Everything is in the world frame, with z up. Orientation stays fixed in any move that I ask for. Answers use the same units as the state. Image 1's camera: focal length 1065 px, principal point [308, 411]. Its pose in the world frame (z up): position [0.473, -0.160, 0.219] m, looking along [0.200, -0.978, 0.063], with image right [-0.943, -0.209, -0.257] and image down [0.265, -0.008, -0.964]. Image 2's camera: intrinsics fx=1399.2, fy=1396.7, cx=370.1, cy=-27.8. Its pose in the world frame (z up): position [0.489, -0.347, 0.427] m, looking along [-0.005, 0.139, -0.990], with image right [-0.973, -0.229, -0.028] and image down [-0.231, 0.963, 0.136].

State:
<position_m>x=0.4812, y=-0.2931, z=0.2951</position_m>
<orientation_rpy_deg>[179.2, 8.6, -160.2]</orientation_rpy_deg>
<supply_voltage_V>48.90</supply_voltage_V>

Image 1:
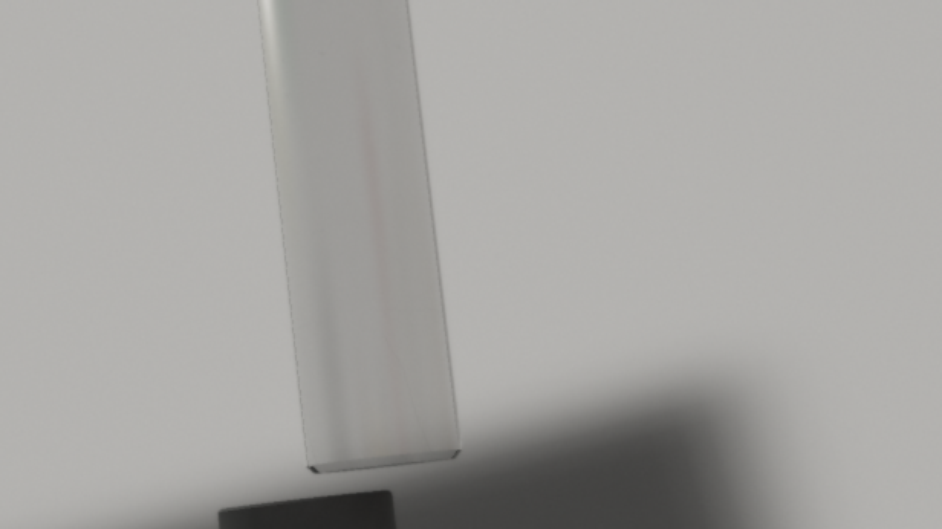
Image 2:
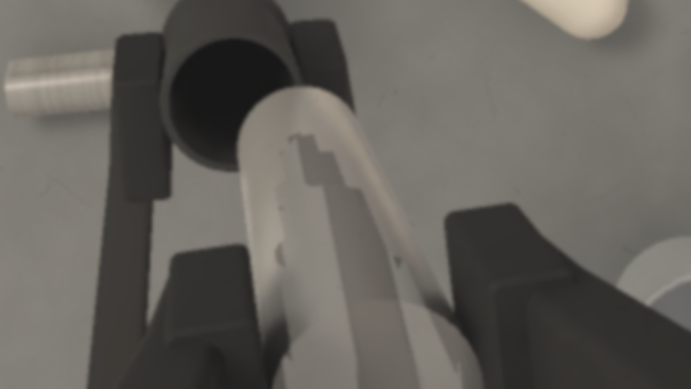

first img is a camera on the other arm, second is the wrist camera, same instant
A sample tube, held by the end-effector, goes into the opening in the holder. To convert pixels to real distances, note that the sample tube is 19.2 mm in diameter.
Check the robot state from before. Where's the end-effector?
x=0.4812, y=-0.2931, z=0.2951
